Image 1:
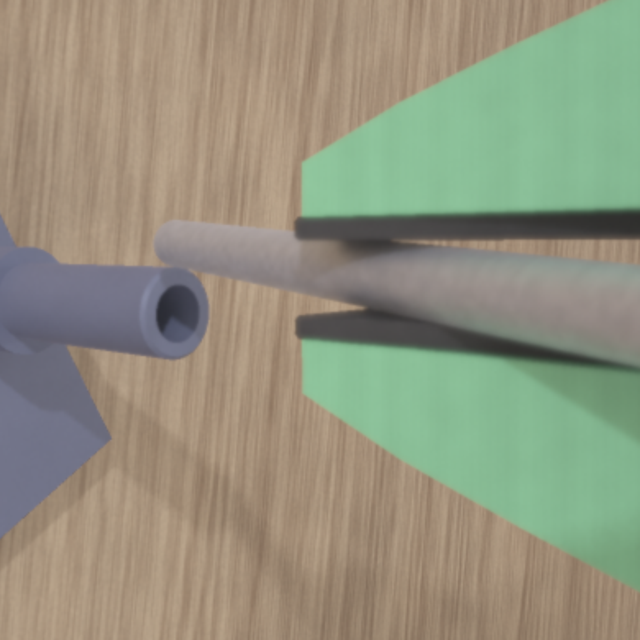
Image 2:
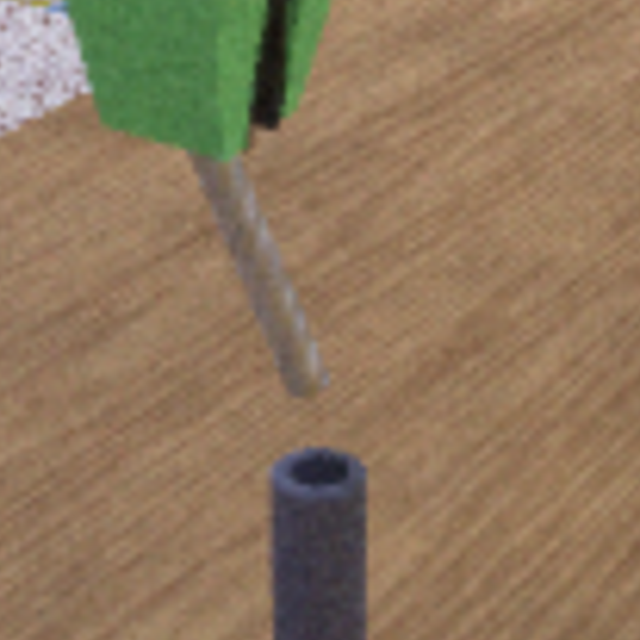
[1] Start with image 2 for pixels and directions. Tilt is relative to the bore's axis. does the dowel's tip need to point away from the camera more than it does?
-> yes
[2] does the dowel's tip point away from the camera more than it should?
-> no
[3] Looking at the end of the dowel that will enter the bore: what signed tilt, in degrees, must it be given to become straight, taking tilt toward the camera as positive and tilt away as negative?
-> -6.7°
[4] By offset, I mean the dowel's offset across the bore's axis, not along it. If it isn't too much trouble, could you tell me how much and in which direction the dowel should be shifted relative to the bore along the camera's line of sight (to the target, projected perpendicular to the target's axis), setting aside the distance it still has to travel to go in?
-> 8.7 mm toward the camera
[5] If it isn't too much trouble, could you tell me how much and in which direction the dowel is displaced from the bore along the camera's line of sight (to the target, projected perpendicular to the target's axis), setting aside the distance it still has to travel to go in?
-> 8.7 mm away from the camera
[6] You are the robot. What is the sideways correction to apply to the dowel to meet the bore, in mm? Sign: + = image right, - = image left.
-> +0.8 mm
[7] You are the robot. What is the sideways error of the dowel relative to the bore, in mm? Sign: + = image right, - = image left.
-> -0.8 mm
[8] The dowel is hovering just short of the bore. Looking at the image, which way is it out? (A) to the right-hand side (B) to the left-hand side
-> B
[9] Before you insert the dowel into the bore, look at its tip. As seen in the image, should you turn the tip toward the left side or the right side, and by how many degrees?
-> The left side, 20.1 degrees
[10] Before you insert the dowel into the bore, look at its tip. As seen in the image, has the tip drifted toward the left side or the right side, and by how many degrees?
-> The right side, 20.1 degrees
